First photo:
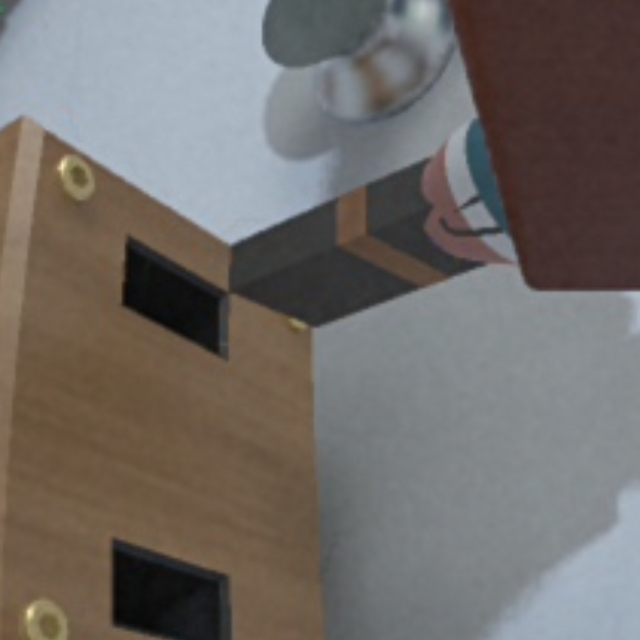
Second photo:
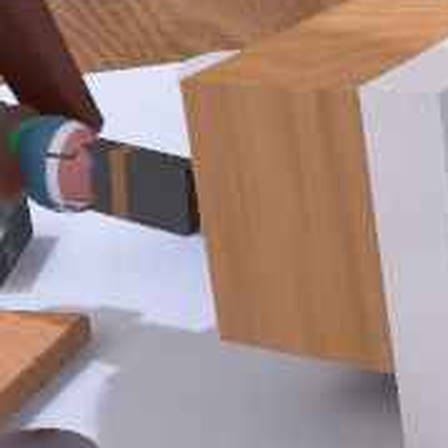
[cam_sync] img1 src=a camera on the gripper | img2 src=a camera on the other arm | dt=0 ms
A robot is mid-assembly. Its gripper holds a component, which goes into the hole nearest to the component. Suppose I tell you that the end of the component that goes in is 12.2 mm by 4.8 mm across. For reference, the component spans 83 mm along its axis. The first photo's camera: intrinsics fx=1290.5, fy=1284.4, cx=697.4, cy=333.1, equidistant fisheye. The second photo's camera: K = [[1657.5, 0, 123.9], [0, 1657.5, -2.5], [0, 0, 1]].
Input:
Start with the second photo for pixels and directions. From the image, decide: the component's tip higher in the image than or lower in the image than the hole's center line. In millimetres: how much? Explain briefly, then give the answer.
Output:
Tip at (196, 199), hole at (233, 181)
Gap along the axis ≈ 8.7 mm
Pushed straight in, it lands at (237, 205)
Its miss has a component of 23.1 px toward the bottom of the picture
Scale that way ≈ 6.09 px/mm
Offset = 23.1 / 6.09 = 3.8 mm
So: Lower, 3.8 mm
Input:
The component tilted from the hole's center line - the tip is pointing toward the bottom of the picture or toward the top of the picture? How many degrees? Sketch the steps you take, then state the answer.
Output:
Tip at (196, 199)
30 mm back along its center line: (72, 167)
If it were straight, that would be at (66, 183)
The difference has a component of 16.2 px toward the top of the picture
At about 5.56 px/mm, that's 16.2 / 5.56 = 2.9 mm
Its back end leans asin(2.9 / 30) = 6° that way, so its tip points toward the bottom of the picture
So: Down, 6°
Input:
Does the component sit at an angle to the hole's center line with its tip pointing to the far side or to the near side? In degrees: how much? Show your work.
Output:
Tip at (196, 199)
30 mm back along its center line: (72, 167)
If it were straight, that would be at (66, 183)
The difference has a component of 3.1 px to the far side
At about 3.73 px/mm, that's 3.1 / 3.73 = 0.8 mm
Its back end leans asin(0.8 / 30) = 2° that way, so its tip points to the near side
So: Near side, 2°
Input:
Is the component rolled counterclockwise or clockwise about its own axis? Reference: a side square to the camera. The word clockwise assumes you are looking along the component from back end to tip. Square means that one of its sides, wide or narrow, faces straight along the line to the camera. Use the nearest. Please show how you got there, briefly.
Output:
Across its tip, its midline runs from (194, 167) to (197, 232)
Square to the camera, that would run from (204, 166) to (187, 233)
So it's rolled about 26° clockwise
So: Clockwise
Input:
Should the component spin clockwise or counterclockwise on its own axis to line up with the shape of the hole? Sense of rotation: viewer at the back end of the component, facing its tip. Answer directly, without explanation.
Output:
Clockwise
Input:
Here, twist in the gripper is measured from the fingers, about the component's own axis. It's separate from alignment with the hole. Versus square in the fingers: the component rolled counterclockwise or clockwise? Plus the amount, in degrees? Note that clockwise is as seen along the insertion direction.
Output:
Counterclockwise, 14°
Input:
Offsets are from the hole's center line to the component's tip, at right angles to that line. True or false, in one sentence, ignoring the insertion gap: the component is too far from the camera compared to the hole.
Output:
True, it is too far from the camera.
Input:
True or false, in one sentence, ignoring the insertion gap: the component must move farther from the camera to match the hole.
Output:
False, it must not move farther from the camera.
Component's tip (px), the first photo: (271, 288)
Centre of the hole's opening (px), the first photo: (178, 299)
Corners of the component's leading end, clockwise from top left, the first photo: (229, 247), (312, 285), (312, 326), (228, 291)
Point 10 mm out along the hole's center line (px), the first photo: (253, 265)
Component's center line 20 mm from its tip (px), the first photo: (431, 223)
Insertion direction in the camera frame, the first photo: [-0.91, 0.30, 0.30]
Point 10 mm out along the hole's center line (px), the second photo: (186, 175)
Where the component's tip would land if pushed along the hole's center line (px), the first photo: (206, 316)
